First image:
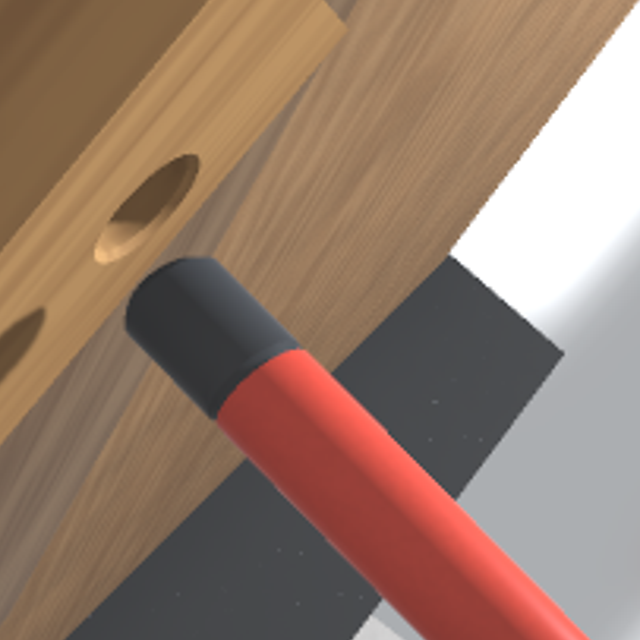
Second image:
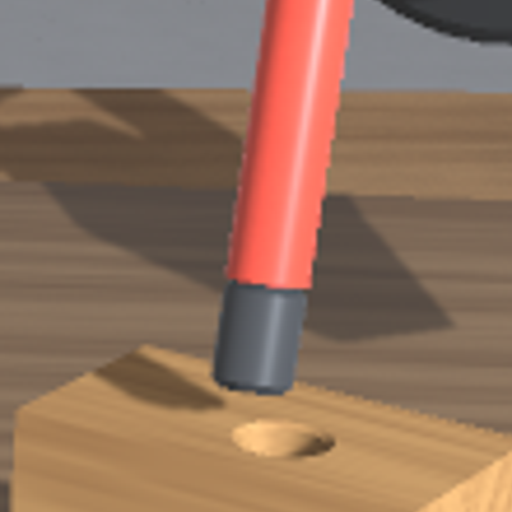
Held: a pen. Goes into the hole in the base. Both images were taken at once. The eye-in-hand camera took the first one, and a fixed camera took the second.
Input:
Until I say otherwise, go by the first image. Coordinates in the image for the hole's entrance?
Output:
(148, 208)
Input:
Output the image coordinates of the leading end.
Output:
(165, 289)
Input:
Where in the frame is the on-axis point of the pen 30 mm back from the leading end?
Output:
(427, 557)
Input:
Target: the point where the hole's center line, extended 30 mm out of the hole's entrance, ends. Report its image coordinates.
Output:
(448, 455)
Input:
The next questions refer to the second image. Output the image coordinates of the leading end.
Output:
(250, 391)
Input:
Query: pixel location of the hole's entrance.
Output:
(283, 439)
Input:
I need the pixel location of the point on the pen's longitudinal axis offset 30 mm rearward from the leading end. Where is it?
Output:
(293, 103)
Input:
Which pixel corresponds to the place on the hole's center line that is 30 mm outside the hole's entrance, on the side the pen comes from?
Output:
(309, 161)
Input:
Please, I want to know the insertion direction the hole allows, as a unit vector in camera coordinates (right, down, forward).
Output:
[-0.05, 0.85, 0.52]
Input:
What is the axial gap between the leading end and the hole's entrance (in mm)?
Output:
4.6 mm
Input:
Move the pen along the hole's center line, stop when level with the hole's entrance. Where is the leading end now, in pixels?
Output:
(246, 431)
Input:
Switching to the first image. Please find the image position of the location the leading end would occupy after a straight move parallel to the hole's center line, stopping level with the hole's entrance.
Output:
(117, 250)
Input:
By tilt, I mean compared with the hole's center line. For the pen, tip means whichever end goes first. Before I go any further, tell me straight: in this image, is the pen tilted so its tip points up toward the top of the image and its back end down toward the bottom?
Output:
Yes
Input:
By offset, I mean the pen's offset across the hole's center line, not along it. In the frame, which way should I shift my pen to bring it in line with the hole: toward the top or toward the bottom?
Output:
top
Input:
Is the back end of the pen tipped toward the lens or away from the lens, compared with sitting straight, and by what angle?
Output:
Toward the lens, 14°
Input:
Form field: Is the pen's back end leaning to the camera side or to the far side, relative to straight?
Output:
The back end leans 14° to the camera side.
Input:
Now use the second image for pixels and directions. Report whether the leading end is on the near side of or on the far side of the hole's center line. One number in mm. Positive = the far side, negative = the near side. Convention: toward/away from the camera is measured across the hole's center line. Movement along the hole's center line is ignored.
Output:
1.4
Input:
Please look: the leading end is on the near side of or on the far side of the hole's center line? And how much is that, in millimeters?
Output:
far side, 1.4 mm
